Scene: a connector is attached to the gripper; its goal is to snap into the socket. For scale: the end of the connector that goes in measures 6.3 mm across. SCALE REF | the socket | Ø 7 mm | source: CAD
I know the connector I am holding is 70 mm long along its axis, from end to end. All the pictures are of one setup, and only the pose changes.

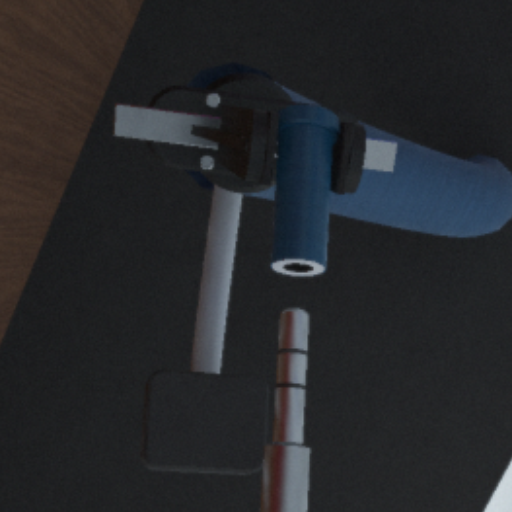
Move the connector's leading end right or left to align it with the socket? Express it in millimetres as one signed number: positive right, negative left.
+0.2
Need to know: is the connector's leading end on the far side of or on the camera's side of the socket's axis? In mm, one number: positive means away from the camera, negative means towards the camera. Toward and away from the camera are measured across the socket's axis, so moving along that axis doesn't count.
-1.3
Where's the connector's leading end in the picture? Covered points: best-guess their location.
(294, 310)
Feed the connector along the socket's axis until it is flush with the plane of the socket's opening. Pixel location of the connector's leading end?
(297, 265)
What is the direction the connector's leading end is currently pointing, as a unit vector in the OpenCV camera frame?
[0.05, -0.99, 0.15]

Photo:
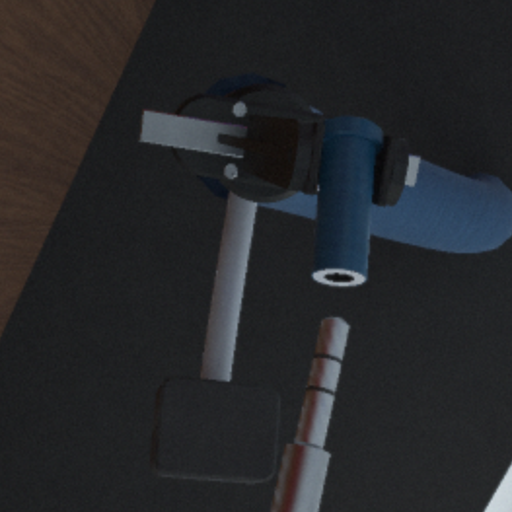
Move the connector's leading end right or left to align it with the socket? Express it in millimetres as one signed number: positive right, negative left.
-0.1
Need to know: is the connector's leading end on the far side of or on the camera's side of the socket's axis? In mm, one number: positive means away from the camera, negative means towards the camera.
+1.9
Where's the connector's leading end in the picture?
(336, 320)
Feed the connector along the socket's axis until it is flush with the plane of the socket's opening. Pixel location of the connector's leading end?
(339, 280)
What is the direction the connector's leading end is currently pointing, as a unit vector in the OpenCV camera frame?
[0.22, -0.95, 0.22]

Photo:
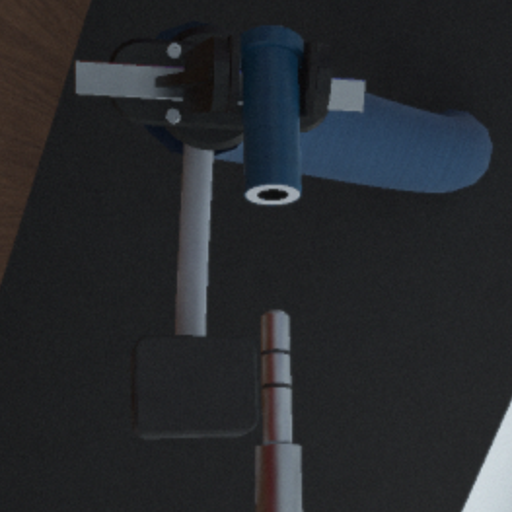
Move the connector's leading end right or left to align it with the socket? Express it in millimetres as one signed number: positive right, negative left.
+0.2
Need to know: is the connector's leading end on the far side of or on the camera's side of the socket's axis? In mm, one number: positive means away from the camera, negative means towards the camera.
+7.8
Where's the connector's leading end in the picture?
(274, 313)
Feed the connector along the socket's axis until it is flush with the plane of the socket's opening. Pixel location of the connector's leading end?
(272, 207)
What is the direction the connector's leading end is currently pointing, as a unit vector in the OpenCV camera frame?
[-0.03, -0.98, 0.20]

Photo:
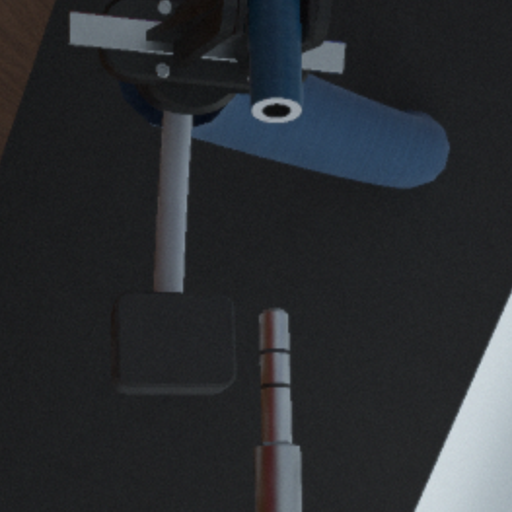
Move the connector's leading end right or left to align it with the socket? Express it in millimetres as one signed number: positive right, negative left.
+1.9
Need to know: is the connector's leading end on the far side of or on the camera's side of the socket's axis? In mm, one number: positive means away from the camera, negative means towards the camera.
-4.1
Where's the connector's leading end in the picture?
(273, 311)
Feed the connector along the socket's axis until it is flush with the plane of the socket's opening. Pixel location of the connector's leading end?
(268, 102)
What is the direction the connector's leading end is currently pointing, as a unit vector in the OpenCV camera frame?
[-0.03, -0.99, 0.16]
